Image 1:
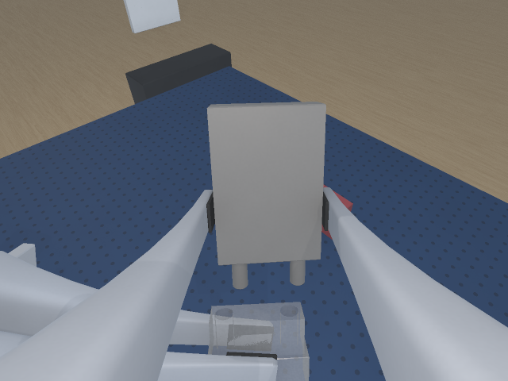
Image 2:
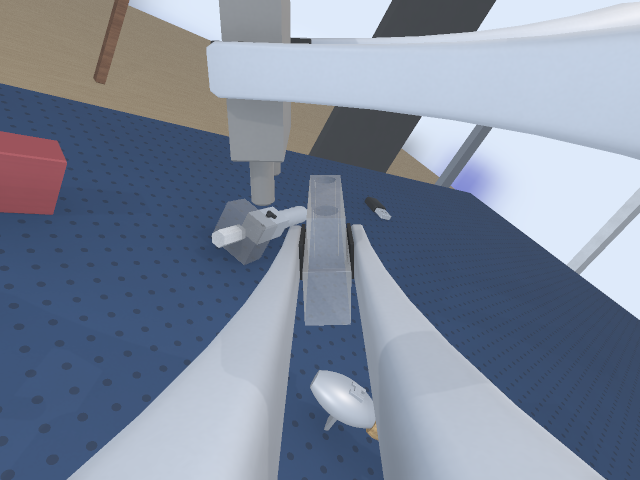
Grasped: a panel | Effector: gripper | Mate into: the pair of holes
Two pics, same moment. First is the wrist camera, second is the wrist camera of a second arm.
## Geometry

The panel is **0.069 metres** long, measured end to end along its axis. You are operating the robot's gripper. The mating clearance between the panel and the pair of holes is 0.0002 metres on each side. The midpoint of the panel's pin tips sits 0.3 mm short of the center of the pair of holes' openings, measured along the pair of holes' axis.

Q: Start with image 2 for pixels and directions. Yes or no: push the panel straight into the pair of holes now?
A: No. Swing the panel's rear end 2.6° left, pivoting on its tip. Shift the panel 16 mm right and 7 mm toward the camera. Then push it straight in.
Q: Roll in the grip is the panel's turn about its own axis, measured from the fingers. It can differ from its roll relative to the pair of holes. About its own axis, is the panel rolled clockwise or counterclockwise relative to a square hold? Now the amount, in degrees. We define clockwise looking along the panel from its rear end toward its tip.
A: counterclockwise, 4.6°
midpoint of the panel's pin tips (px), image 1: (269, 283)
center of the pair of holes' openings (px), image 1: (256, 312)
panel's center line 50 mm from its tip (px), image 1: (266, 161)
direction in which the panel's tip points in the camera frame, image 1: [0.02, 0.95, 0.30]
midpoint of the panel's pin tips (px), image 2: (267, 186)
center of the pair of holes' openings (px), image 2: (325, 193)
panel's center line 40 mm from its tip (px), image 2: (261, 30)
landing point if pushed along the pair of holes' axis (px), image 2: (267, 187)
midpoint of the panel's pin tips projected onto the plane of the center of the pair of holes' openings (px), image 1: (269, 284)
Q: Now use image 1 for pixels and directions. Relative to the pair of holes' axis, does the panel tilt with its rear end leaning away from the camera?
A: no
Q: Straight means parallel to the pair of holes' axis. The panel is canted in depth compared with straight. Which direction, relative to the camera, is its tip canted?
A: Away from the camera
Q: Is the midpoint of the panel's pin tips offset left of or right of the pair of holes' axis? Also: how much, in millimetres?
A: right, 5 mm
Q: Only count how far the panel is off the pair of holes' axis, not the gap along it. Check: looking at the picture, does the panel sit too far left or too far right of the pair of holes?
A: Too far right
